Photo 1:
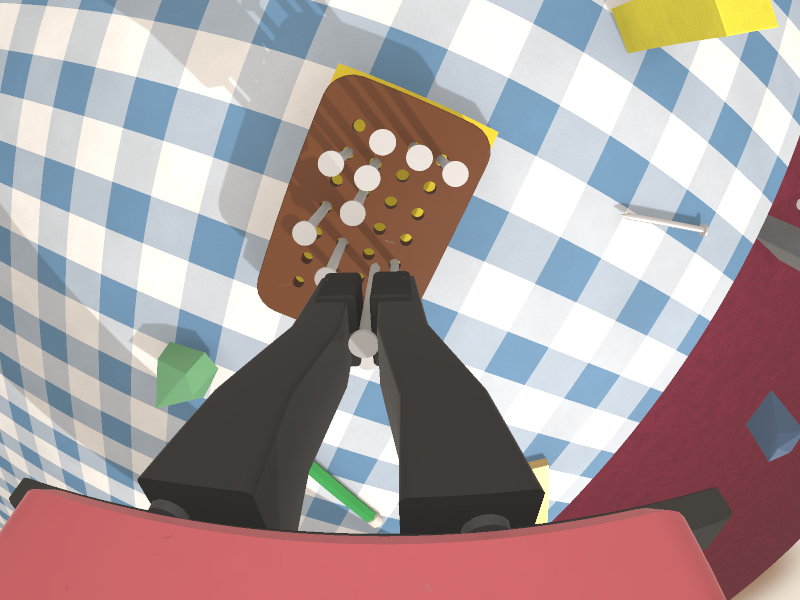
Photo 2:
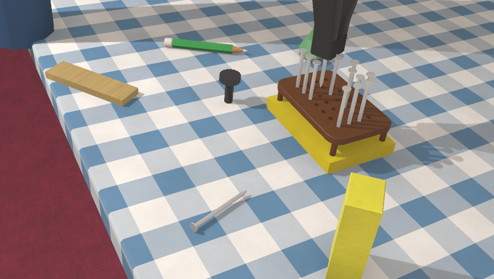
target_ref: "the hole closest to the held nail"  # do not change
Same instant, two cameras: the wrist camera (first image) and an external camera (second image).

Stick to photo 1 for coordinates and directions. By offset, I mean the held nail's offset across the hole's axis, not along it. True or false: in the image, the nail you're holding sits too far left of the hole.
False
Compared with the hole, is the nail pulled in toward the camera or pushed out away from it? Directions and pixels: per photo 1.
Pulled in
